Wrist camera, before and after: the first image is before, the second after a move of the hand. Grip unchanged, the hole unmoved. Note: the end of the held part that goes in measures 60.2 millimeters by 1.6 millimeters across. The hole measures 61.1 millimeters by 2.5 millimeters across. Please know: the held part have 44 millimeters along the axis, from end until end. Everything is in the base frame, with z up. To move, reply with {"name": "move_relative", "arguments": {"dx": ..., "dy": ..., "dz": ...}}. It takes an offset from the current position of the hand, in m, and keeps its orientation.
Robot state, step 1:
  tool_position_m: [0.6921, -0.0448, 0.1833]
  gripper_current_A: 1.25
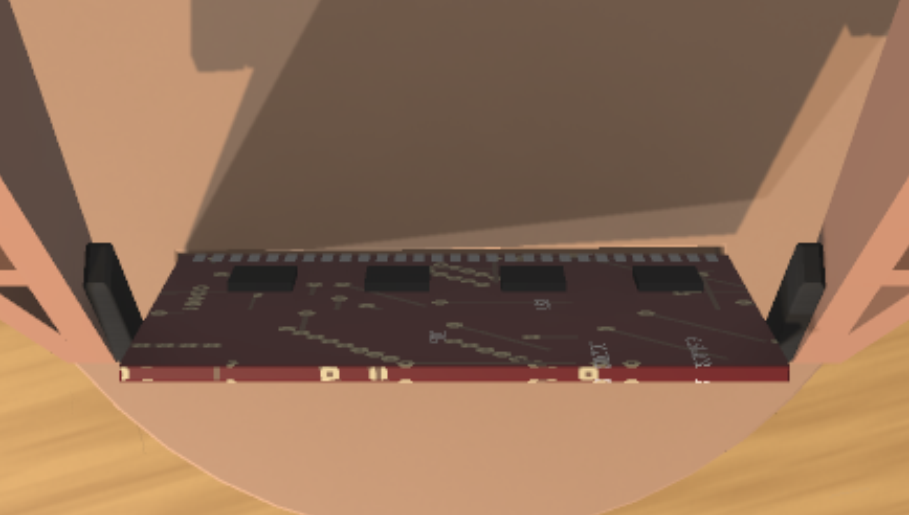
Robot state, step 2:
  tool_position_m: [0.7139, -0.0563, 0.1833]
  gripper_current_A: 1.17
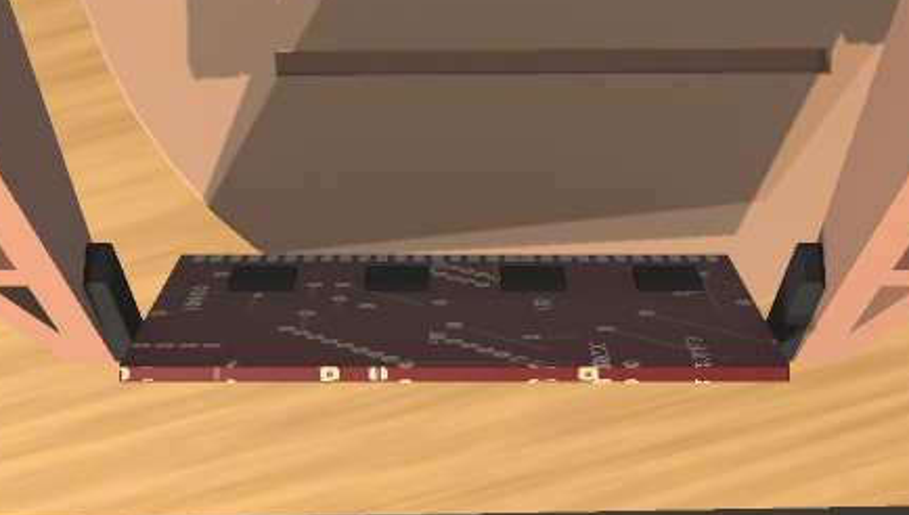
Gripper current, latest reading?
1.17 A
